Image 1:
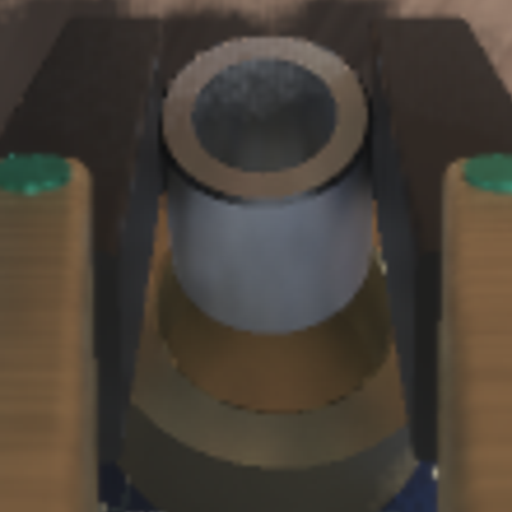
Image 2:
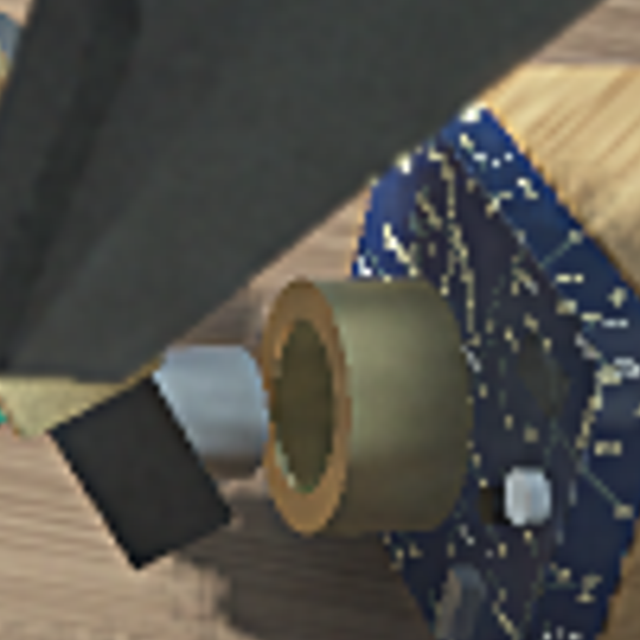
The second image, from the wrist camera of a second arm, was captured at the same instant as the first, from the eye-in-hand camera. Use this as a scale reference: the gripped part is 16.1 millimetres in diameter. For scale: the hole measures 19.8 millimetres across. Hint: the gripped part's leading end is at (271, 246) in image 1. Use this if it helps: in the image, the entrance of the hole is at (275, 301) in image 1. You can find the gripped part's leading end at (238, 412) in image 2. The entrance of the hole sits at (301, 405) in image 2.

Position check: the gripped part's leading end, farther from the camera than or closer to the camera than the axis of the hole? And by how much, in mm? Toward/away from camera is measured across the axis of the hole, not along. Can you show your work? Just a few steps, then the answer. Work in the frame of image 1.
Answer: Image 1: leading end at (271, 246), hole at (275, 301)
Image 2: leading end at (238, 412), hole at (301, 405)
Let g be the gap along the axis, d the offset away from image 1's camera, and s the offset to the right in image 1
s ≈ -0.8 mm
In image 1 it looks 4.3 mm out along the axis: 0.53 g + 0.85 d = 4.3
In image 2 it looks 7.1 mm out along the axis: 0.93 g + 0.23 d + 0.27 s = 7.1
Solving: g = 7.8 mm, d = 0.2 mm
So: Farther, 0.2 mm
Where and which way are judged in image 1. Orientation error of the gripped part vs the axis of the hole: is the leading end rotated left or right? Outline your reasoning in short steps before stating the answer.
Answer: Leading end at (271, 246)
10 mm back along its center line: (267, 171)
If it were straight, that would be at (279, 172)
The difference has a component of 12.0 px left
At about 13.07 px/mm, that's 12.0 / 13.07 = 0.9 mm
Its tail end leans asin(0.9 / 10) = 5° that way, so its leading end points right
So: Right
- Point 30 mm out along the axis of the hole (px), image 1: (301, 75)
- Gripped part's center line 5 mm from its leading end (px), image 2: (198, 415)
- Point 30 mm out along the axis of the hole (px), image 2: (51, 407)
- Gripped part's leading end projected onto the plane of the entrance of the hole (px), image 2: (302, 411)
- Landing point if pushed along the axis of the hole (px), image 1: (266, 298)
